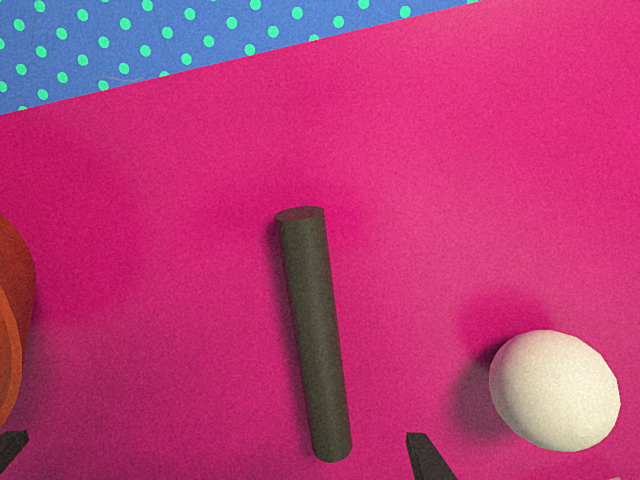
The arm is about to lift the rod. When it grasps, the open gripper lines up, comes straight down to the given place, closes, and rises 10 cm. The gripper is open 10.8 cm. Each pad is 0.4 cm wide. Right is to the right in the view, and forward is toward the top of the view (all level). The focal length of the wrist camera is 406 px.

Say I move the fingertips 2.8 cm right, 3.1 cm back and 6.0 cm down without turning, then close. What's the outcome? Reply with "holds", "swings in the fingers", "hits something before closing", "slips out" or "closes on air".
slips out
